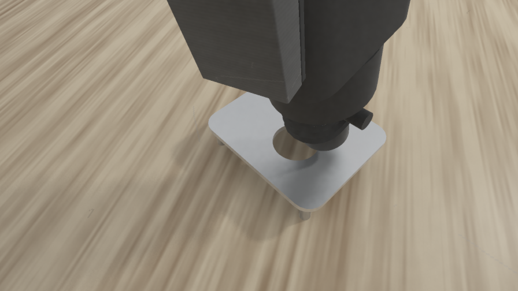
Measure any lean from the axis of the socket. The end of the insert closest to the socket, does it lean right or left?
It leans right.

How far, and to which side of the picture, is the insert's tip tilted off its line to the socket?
10° to the right

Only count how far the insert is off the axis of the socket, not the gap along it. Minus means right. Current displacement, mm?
-11 mm

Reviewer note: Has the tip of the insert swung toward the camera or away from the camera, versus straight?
The tip has swung 9° away from the camera.

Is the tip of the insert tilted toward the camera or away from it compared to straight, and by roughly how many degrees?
Away from the camera, 9°

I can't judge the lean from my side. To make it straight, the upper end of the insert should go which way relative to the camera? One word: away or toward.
away
